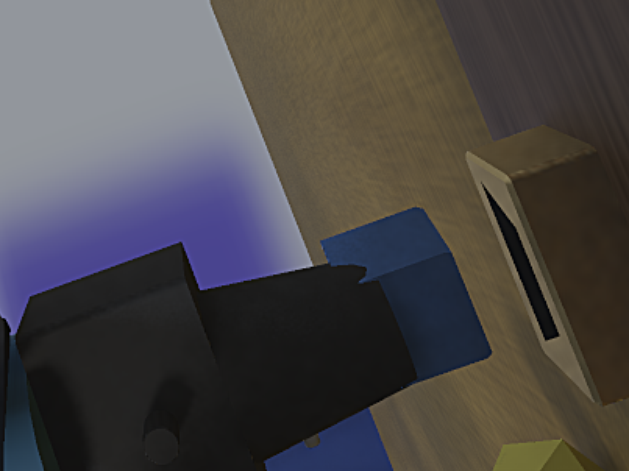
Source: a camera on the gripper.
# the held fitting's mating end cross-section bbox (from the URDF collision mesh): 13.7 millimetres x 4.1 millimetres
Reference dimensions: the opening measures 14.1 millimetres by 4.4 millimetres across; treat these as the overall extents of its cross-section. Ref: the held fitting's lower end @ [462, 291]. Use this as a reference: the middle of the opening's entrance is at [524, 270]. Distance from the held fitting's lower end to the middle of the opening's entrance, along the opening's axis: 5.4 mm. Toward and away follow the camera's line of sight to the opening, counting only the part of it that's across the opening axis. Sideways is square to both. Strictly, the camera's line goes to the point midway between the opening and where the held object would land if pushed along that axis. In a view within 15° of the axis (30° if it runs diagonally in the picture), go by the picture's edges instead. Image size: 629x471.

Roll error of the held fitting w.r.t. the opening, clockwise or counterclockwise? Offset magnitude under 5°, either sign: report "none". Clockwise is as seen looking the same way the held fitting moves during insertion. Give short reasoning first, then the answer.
Across its tip, its midline runs from [432, 219] to [492, 365]
Matched to the opening, that would run from [432, 219] to [492, 365]
So it's rolled about 0°
So: none
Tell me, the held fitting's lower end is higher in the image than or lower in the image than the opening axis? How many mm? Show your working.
Tip at [462, 291], opening at [524, 270]
Gap along the axis ≈ 5.4 mm
Pushed straight in, it lands at [524, 270]
Its miss has a component of 0.1 px toward the top of the picture
Scale that way ≈ 14.47 px/mm
Offset = 0.1 / 14.47 = 0.0 mm
So: 0.0 mm
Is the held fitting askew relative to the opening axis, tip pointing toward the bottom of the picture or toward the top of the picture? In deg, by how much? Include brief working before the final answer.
Tip at [462, 291]
30 mm back along its center line: [125, 410]
If it were straight, that would be at [124, 405]
The difference has a component of 4.8 px toward the bottom of the picture
At about 13.92 px/mm, that's 4.8 / 13.92 = 0.3 mm
Its tail end leans asin(0.3 / 30) = 1° that way, so its tip points toward the top of the picture
So: Up, 1°
